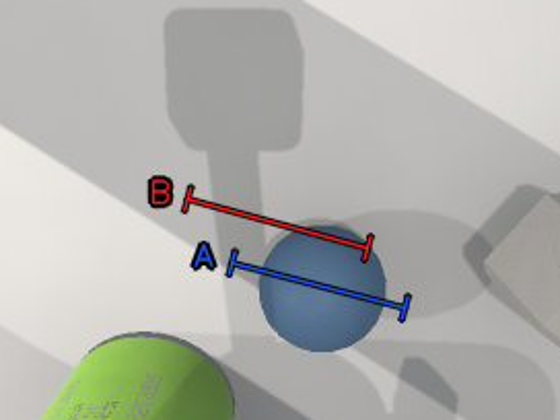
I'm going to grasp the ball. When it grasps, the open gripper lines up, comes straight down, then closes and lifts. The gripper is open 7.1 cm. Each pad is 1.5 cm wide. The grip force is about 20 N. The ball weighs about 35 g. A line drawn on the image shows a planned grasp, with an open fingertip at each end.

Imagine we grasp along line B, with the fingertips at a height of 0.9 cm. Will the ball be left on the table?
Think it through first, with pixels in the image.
Open fingertips: (187, 199) and (367, 248)
Way in: a finger hits the ball at (368, 298).
Answer: Yes.
